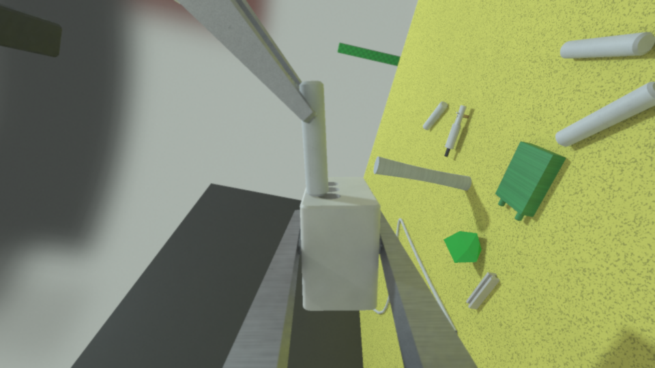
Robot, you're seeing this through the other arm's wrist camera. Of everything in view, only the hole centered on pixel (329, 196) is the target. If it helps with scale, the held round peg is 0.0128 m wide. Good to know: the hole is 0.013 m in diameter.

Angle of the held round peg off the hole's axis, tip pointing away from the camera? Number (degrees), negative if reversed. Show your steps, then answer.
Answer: If it were straight, the held round peg would be seen about 75° from end-on
It's seen about 73° from end-on
Its back end leans 75 - 73 = 2° towards the camera, so its tip points away from the camera
=> 2

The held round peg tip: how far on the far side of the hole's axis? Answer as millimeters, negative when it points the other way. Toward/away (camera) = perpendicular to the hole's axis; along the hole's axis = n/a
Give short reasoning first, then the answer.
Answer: Tip at (317, 193), hole at (329, 196)
Gap along the axis ≈ 0.6 mm
Pushed straight in, it lands at (317, 194)
Its miss has a component of 1.4 px away from the camera
Scale that way ≈ 0.46 px/mm
Offset = 1.4 / 0.46 = 3.0 mm
=> 3.0

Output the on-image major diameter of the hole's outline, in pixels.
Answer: 23 px

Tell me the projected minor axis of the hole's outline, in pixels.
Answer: 6 px

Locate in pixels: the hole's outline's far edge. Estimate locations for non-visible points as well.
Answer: (329, 193)

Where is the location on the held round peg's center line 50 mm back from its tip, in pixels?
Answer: (312, 104)

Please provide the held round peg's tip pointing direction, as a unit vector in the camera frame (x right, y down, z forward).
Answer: [0.04, 0.97, 0.26]

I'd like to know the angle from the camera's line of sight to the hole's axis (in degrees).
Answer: 75°

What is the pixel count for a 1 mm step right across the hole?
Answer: 1.8

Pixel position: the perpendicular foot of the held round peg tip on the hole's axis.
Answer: (329, 195)
